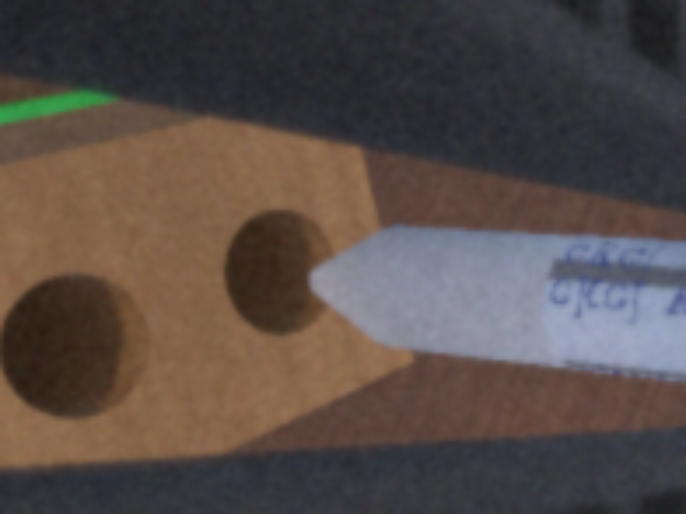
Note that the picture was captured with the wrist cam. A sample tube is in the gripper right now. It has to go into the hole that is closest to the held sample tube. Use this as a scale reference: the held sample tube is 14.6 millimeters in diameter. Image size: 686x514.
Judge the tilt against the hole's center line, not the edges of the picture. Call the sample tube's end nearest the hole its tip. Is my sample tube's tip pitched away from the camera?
No.
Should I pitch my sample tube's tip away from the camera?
Yes.
